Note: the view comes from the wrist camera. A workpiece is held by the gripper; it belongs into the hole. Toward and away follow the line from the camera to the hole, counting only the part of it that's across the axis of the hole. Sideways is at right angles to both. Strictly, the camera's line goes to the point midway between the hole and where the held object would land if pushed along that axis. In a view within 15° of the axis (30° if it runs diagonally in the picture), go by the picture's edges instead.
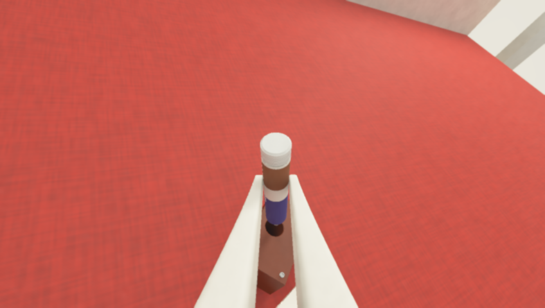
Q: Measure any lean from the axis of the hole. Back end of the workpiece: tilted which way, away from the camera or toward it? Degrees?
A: Toward the camera, 13°
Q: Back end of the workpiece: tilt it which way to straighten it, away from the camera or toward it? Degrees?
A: Away from the camera, 13°
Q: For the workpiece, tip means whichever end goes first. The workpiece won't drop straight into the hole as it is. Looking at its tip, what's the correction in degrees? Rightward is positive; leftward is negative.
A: -15°
